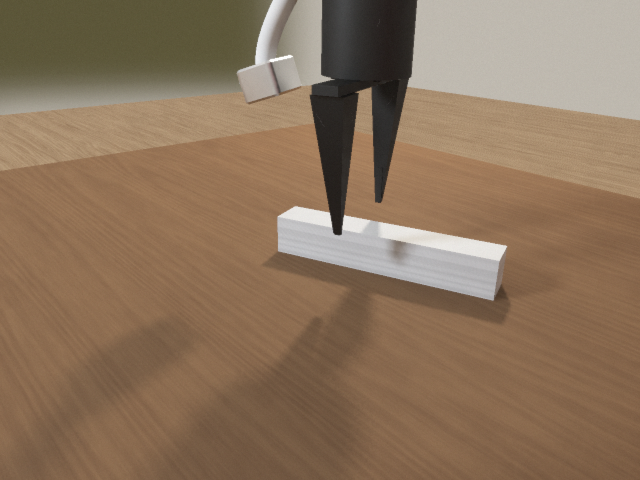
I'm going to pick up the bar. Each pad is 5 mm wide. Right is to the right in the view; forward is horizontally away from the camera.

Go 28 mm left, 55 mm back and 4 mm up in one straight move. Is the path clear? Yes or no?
Yes
